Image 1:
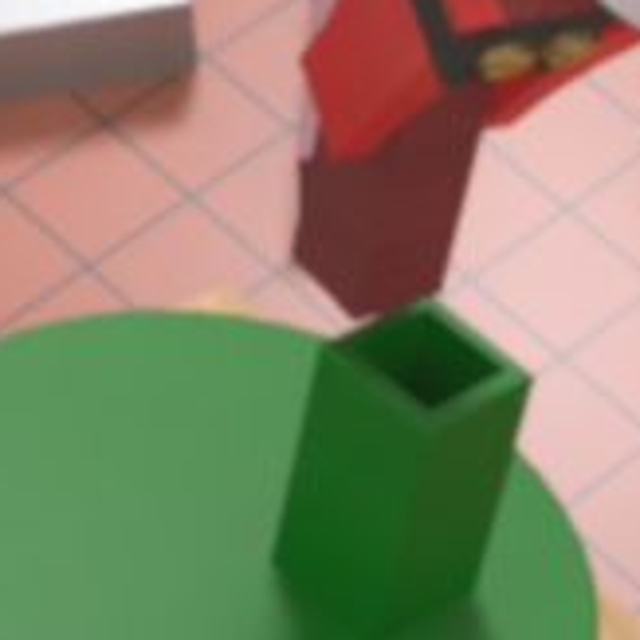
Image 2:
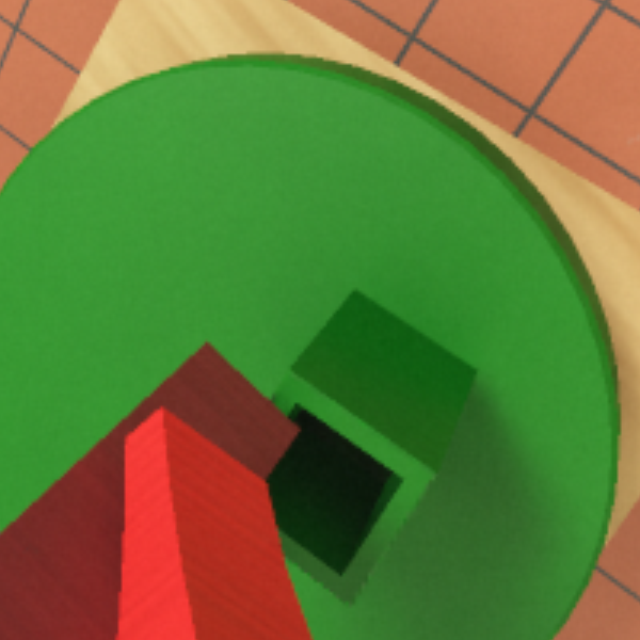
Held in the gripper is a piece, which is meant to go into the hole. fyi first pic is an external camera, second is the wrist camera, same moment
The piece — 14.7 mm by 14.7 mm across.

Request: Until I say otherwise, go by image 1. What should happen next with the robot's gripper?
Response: Twist the piece 9° counterclockwise, as seen from its back end. Shift the piece 10.7 mm right and 8.6 mm closer to the camera. Then guide it straight in.
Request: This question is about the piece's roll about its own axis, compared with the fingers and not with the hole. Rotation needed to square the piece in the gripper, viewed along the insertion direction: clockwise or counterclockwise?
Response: Clockwise
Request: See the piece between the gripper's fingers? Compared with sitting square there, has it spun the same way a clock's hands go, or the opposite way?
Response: It has spun the opposite way to a clock's hands, by 7°.
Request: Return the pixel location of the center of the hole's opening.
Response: (428, 358)
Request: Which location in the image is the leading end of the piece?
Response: (365, 276)
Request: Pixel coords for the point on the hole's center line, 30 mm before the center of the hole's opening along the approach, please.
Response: (473, 180)
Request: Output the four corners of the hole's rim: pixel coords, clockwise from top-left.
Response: (349, 347), (427, 307), (506, 370), (428, 411)
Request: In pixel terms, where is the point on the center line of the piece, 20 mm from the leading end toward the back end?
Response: (393, 157)
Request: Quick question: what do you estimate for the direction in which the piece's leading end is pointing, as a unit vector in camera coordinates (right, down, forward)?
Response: [-0.20, 0.69, 0.70]
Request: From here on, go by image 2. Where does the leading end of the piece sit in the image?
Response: (217, 426)
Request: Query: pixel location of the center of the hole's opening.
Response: (318, 489)
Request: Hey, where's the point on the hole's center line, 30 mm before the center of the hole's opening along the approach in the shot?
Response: (250, 605)
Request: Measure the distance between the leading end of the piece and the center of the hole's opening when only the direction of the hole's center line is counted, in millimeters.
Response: 4.0 mm
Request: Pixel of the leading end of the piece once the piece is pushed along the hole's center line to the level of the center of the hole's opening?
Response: (226, 415)
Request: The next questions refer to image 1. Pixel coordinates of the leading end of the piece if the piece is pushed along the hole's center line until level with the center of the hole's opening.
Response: (359, 299)
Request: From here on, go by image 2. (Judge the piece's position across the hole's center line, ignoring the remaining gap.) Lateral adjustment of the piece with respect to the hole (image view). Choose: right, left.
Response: Right
